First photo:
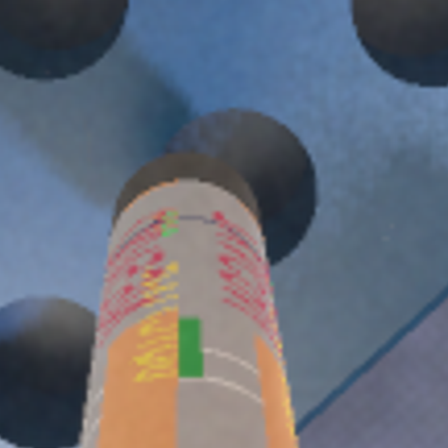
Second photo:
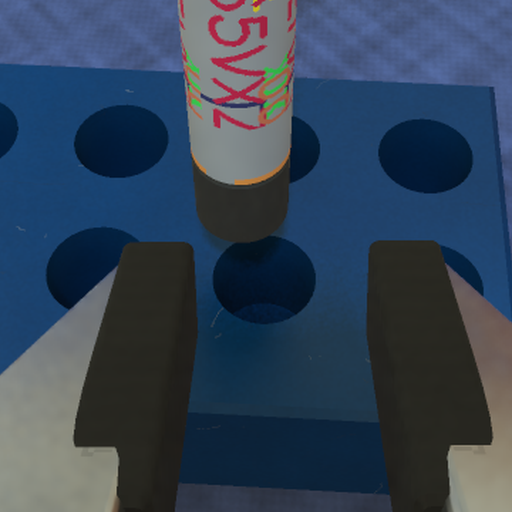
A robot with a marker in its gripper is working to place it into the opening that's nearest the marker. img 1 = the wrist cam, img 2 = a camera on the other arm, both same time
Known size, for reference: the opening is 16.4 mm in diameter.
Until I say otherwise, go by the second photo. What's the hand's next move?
Move the marker 3 mm right and 3 mm closer to the camera. Then slide it straight in.
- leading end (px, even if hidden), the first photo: (186, 224)
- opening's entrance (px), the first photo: (234, 193)
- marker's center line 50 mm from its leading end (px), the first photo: (187, 367)
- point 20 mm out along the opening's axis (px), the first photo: (239, 235)
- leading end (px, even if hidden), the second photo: (242, 208)
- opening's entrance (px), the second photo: (264, 278)
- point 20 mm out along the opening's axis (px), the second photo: (264, 205)
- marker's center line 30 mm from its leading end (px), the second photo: (238, 68)
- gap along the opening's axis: 14 mm
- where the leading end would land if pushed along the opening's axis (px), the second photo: (243, 259)
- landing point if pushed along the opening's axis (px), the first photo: (185, 194)
